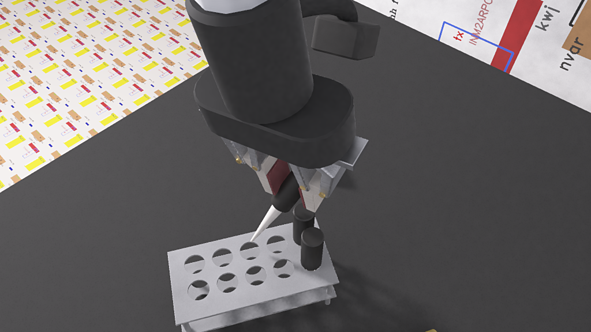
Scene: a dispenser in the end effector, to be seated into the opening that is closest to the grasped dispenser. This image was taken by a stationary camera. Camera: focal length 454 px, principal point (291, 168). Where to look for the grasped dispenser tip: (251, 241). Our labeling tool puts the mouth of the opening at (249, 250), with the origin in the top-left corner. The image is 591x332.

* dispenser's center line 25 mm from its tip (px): (264, 224)
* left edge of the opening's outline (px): (239, 252)
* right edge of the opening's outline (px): (260, 249)
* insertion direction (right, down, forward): [0.00, 0.63, 0.78]
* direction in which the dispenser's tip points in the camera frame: [-0.49, 0.66, 0.56]
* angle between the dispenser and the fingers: 41°
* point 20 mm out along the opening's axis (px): (248, 239)
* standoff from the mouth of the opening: 9 mm
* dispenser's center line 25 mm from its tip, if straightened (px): (249, 226)
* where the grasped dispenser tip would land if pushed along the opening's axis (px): (252, 246)
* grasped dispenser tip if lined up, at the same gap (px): (249, 245)
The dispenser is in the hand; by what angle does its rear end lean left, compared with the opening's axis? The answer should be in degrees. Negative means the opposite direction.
-31
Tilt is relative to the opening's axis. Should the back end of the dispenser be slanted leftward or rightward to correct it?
It should be slanted leftward.
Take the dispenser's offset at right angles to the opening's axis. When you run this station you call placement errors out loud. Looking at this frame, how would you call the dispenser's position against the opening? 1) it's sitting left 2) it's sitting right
2
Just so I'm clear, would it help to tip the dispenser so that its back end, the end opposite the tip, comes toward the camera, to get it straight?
Yes
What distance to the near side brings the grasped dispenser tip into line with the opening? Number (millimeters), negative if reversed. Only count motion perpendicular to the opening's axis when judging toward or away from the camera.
4
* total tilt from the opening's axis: 31°
